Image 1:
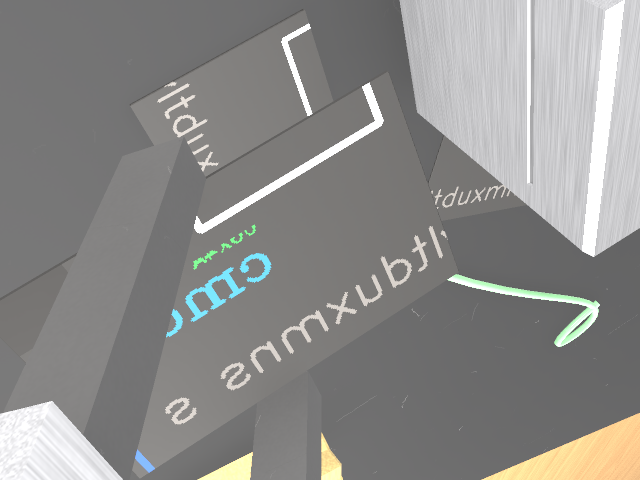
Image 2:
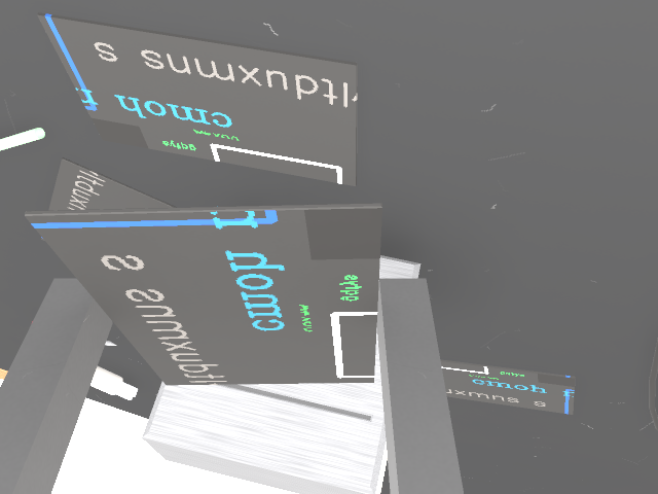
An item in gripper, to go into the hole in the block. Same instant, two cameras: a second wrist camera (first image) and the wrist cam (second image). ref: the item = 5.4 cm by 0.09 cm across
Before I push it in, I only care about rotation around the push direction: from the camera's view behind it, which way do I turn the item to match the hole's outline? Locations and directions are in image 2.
Clockwise
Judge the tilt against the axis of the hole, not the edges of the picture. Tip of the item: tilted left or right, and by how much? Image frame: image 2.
Right by 2.2°
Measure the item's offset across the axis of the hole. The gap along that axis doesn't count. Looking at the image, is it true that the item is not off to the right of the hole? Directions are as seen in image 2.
Yes
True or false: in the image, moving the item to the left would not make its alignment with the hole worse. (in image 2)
False
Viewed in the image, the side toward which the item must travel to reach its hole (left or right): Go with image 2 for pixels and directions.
Right
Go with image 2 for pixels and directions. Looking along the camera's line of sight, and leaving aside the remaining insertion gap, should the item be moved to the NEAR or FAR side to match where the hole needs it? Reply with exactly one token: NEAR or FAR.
FAR
